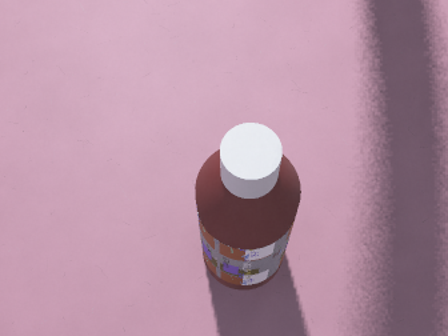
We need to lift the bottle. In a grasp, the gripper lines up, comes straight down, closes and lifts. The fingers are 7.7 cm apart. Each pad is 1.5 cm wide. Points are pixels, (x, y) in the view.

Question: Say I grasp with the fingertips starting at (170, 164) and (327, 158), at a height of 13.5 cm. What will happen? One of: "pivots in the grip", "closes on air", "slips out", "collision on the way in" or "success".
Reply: success
